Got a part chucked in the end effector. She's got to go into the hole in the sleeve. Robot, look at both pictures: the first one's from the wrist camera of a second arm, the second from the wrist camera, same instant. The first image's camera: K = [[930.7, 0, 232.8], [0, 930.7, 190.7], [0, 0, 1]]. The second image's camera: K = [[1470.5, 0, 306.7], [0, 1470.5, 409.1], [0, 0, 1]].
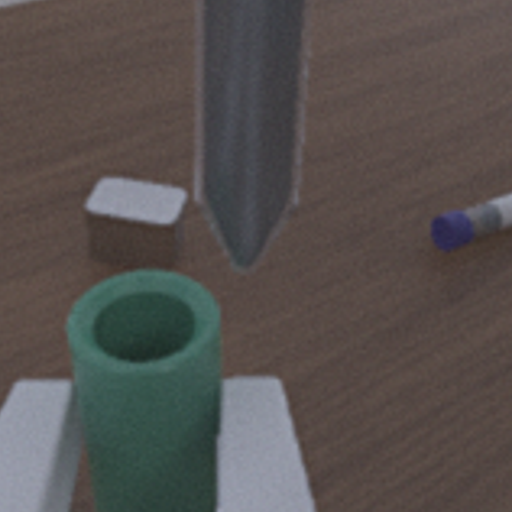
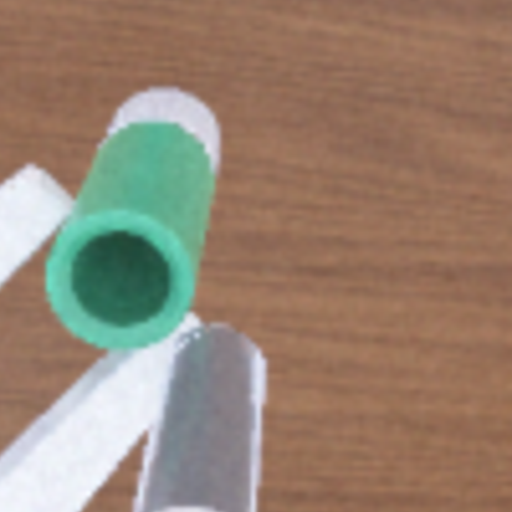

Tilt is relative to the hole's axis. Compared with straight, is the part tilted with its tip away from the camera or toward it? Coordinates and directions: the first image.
It's tilted with its tip away from the camera.

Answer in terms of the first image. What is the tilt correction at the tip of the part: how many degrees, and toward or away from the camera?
2° toward the camera

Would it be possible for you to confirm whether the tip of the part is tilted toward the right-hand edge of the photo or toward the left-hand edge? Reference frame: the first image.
It is tilted toward the left-hand edge.

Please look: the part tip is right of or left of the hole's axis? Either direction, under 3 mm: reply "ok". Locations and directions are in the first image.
right

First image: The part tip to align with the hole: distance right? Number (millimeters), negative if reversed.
-11.4

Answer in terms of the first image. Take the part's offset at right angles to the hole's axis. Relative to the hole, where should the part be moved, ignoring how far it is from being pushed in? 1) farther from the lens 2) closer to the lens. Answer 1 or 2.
2

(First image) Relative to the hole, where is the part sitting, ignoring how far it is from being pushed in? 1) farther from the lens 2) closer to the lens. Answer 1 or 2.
1
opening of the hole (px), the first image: (143, 316)
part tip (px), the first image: (244, 266)
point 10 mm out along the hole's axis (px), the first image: (137, 244)
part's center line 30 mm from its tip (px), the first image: (253, 22)
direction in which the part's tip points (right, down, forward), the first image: [-0.02, 0.80, 0.60]
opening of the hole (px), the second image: (119, 283)
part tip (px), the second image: (218, 332)
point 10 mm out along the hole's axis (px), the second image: (109, 315)
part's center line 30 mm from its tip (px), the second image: (201, 467)
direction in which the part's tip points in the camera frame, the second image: [0.00, -0.47, 0.89]
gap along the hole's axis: 3.0 mm
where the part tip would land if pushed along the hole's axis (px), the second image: (220, 323)
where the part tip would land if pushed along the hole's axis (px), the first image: (244, 286)
